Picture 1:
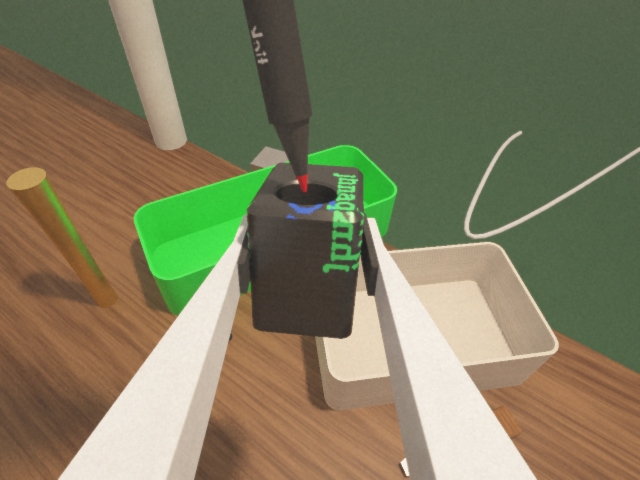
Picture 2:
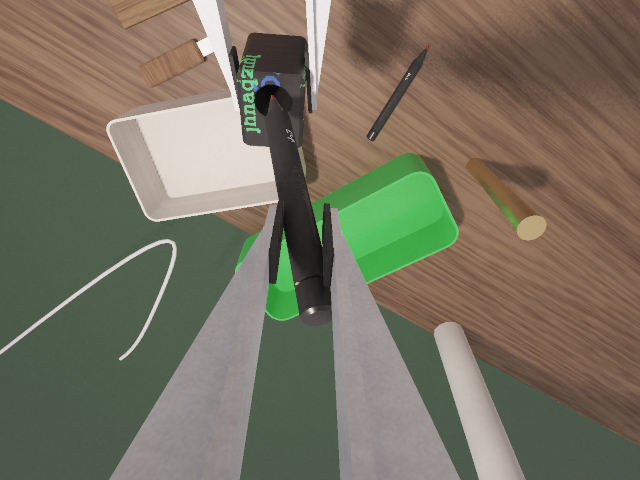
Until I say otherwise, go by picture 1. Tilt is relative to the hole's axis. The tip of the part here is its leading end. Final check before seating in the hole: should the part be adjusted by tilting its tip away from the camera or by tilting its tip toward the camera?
It should be adjusted by tilting its tip 2° away from the camera.
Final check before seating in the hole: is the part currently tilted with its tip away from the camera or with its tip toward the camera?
It is tilted with its tip 2° toward the camera.
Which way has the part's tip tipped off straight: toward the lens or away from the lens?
Toward the lens, by 2°.
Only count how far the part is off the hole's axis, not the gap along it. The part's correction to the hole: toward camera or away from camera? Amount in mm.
Away from camera, 4 mm.
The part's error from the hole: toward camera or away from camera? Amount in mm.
Toward camera, 4 mm.
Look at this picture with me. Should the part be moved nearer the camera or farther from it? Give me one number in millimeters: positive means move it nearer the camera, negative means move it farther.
-4 mm
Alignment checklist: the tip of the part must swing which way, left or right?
left
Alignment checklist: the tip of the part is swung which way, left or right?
right
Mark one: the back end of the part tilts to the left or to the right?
left
